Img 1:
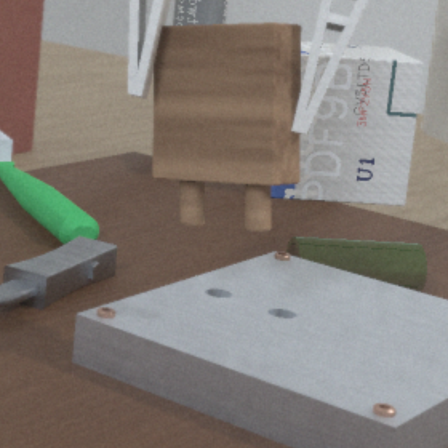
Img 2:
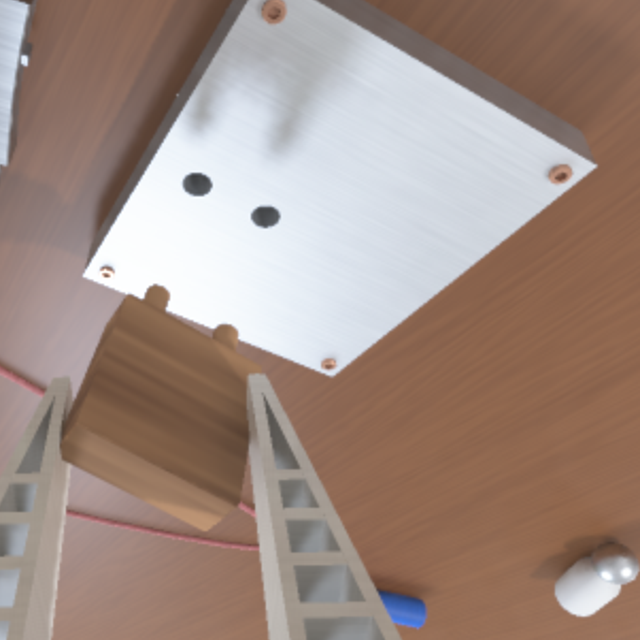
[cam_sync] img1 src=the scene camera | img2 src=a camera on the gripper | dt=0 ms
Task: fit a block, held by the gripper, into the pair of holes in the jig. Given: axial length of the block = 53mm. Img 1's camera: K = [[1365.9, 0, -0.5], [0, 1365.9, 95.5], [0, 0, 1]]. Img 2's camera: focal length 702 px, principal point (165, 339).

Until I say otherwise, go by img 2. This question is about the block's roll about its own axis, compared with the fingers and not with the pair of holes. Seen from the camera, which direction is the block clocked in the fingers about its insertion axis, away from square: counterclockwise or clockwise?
clockwise

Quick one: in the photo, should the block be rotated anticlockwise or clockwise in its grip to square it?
It should be rotated anticlockwise in its grip.
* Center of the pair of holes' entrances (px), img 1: (249, 303)

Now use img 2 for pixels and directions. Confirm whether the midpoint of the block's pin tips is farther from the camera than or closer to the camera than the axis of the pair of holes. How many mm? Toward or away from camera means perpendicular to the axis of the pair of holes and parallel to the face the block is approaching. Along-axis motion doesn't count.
Farther, 17 mm

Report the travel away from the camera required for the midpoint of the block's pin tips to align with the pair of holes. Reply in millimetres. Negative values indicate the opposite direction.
-17
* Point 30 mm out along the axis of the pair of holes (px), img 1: (261, 197)
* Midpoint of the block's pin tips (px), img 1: (224, 227)
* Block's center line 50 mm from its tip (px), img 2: (148, 469)
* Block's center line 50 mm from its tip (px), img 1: (226, 37)
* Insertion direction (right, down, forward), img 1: [-0.08, 0.98, 0.17]
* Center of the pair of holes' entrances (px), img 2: (231, 201)

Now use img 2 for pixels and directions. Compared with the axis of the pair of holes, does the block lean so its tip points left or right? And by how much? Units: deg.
Right, 6°
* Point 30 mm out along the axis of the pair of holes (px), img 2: (226, 286)
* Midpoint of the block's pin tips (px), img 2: (192, 312)

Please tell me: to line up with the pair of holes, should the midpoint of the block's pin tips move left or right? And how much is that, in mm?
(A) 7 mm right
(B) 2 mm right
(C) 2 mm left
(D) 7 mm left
A

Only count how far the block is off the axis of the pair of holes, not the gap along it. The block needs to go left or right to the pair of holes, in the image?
Right
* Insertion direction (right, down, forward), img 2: [0.10, -0.78, 0.62]

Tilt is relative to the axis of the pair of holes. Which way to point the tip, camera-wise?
Toward the camera.
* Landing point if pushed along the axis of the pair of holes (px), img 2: (199, 245)
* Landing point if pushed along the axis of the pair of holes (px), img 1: (214, 316)

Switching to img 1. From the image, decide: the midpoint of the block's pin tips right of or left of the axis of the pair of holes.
Left

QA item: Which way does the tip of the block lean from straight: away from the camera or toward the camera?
The tip leans 9° toward the camera.

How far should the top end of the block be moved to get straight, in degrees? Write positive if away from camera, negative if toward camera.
-9°
